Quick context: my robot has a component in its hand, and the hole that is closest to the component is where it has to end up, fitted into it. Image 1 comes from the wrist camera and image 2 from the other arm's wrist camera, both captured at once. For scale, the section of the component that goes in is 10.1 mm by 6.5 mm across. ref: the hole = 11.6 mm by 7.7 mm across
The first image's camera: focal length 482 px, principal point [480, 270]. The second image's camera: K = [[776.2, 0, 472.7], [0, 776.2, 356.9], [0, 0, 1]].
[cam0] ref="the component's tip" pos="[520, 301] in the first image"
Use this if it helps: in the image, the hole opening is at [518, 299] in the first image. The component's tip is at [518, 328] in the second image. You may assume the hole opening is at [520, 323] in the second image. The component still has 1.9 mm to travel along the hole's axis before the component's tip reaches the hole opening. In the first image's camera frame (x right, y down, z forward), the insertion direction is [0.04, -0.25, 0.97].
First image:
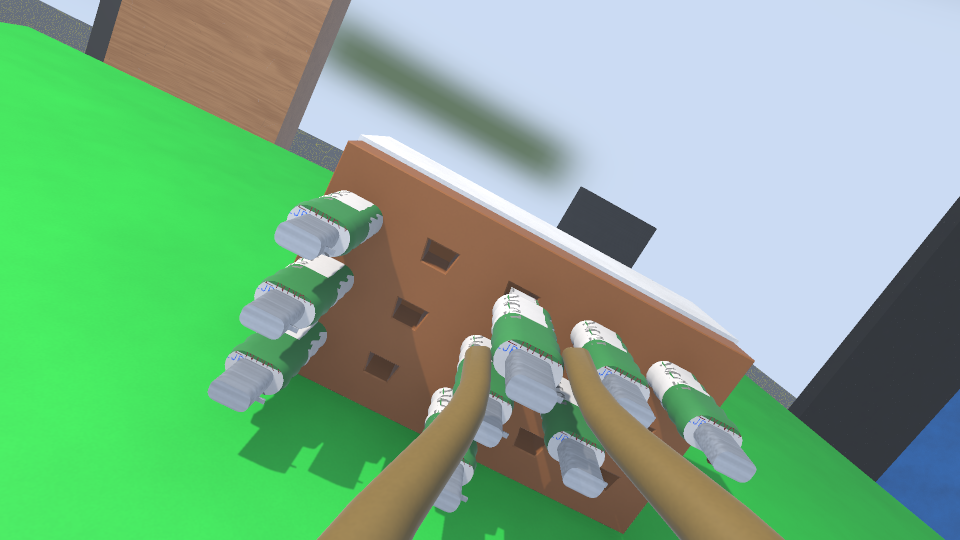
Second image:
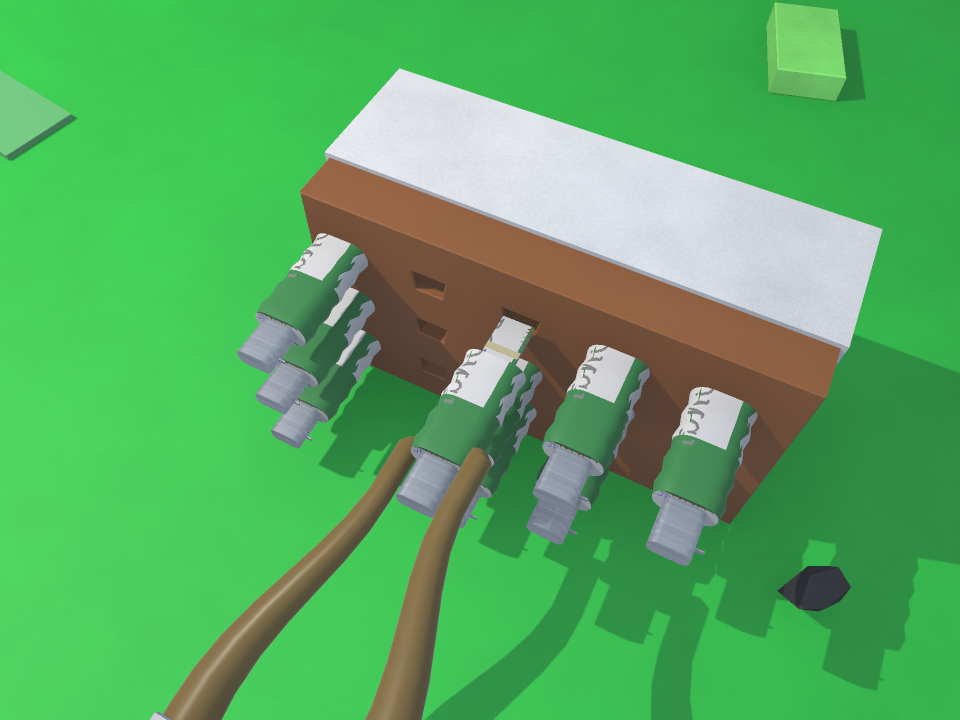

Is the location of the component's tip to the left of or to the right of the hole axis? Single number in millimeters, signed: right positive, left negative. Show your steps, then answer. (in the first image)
Tip at [520, 301], hole at [518, 299]
Gap along the axis ≈ 1.9 mm
Pushed straight in, it lands at [519, 299]
Its miss has a component of 1.1 px right
Scale that way ≈ 2.93 px/mm
Offset = 1.1 / 2.93 = 0.4 mm
Final answer: +0.4

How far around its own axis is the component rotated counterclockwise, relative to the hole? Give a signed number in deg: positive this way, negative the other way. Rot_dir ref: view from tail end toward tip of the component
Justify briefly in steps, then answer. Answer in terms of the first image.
Across its tip, its midline runs from [507, 295] to [532, 307]
Matched to the hole, that would run from [508, 295] to [532, 307]
So it's rolled about 1° counterclockwise
Final answer: +1

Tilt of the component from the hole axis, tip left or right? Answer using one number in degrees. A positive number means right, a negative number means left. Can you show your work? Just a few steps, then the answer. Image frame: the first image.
Tip at [520, 301]
50 mm back along its center line: [528, 367]
If it were straight, that would be at [528, 367]
The difference has a component of 0.0 px left
At about 4.21 px/mm, that's 0.0 / 4.21 = 0.0 mm
Its tail end leans asin(0.0 / 50) = 0° that way
Final answer: 0
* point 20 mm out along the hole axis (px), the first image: [521, 320]
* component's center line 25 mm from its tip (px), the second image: [480, 392]
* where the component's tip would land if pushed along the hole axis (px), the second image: [521, 323]
